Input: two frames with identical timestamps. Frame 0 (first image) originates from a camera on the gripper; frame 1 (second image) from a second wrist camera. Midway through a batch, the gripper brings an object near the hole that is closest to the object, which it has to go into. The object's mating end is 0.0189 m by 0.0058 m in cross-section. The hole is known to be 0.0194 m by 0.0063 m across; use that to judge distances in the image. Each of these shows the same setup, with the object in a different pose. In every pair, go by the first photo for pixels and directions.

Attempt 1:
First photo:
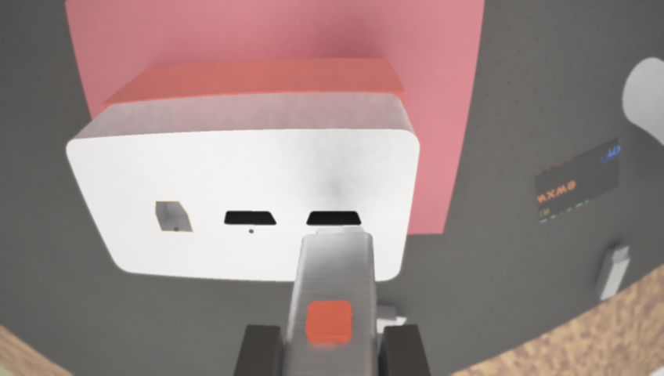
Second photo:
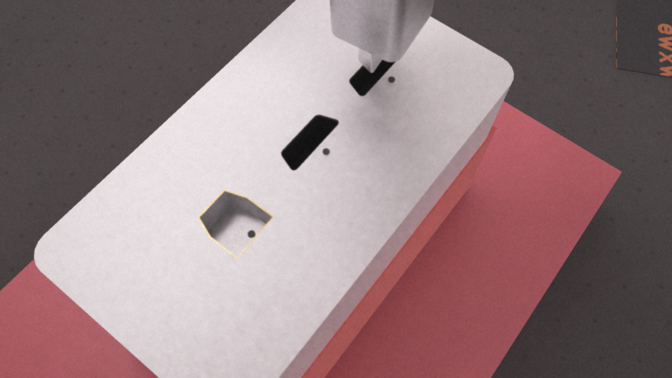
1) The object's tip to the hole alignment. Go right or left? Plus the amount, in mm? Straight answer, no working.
2.2 mm left
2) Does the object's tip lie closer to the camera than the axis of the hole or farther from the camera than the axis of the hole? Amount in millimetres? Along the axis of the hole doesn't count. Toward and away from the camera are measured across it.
0.1 mm closer
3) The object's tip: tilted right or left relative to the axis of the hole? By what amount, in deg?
3 degrees right

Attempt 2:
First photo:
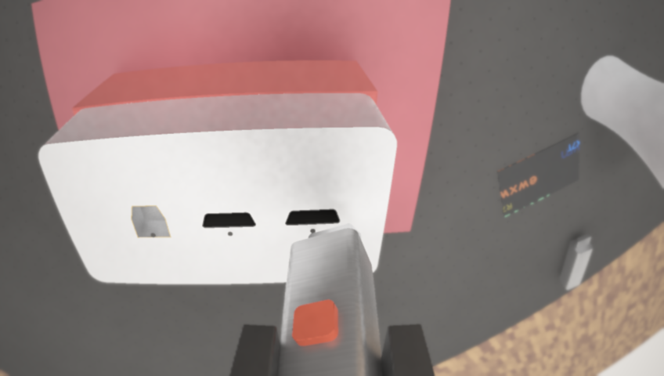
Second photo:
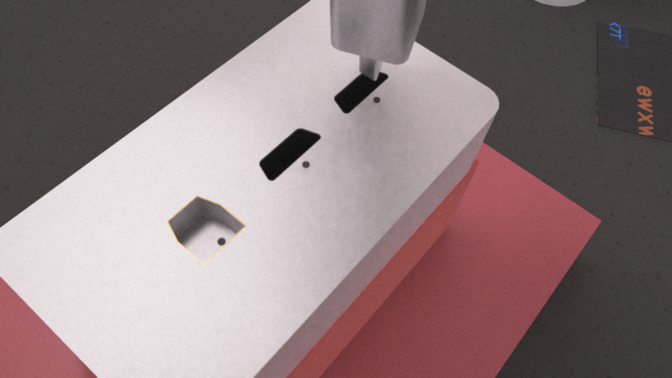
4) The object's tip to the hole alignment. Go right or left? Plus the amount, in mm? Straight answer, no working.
5.7 mm left
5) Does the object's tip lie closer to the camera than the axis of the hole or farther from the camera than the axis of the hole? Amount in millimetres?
0.6 mm farther
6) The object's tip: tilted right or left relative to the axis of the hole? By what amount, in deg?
7 degrees right

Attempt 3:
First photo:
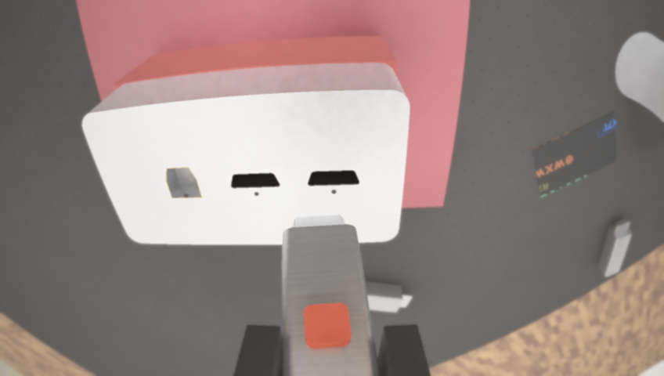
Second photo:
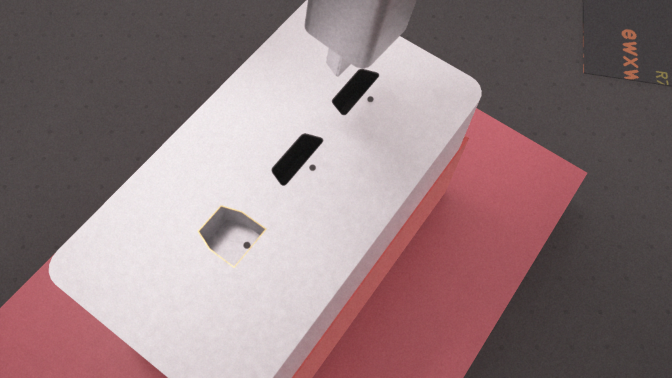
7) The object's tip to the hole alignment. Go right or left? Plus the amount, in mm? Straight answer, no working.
5.0 mm right
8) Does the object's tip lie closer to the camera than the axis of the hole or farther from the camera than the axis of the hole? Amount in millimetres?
0.8 mm farther
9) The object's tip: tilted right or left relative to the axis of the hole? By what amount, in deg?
4 degrees left

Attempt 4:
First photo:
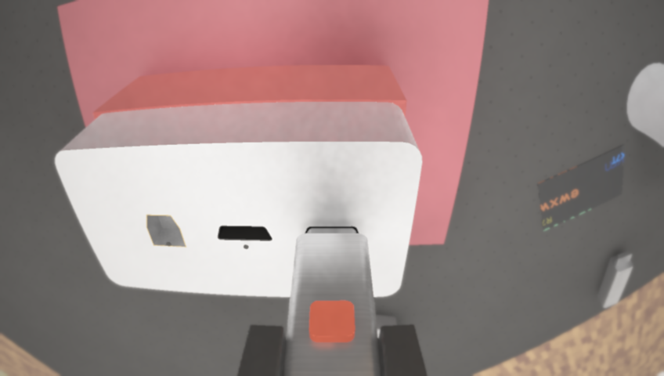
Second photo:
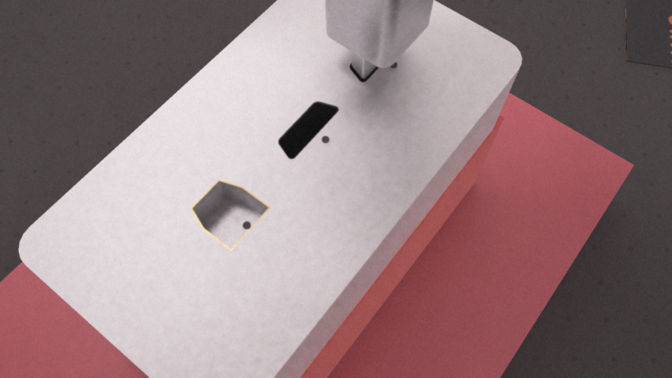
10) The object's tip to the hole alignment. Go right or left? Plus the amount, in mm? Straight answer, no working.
0.0 mm
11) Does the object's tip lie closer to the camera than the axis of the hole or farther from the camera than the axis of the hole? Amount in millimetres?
0.0 mm
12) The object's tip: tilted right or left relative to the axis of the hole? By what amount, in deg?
0 degrees
